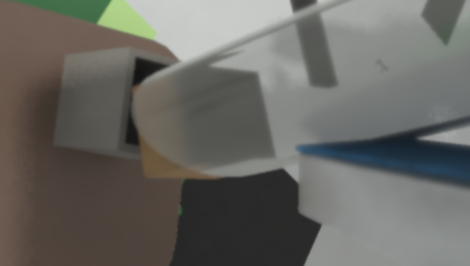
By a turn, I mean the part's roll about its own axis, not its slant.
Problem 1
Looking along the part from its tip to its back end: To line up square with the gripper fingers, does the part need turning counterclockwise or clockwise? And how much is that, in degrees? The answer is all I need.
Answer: 6° clockwise
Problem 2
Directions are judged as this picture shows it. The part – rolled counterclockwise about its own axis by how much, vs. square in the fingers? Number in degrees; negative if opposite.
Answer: -6
